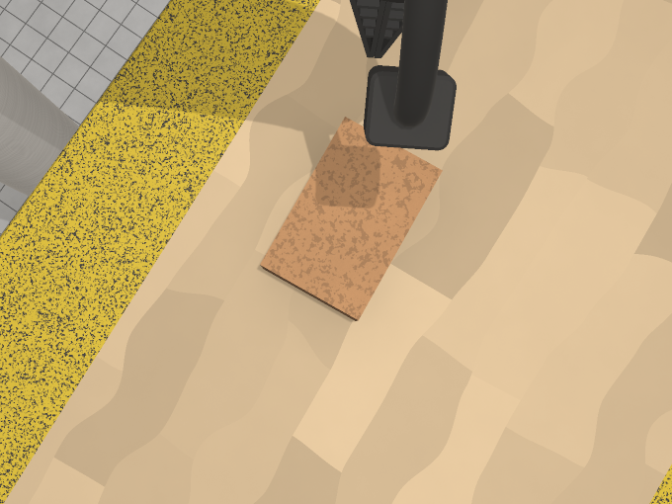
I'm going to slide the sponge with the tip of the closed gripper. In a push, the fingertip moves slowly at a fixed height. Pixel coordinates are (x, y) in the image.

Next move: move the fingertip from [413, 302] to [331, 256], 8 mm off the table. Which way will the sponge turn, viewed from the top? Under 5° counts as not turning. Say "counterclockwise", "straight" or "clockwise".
clockwise

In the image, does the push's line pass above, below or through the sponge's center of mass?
Below it
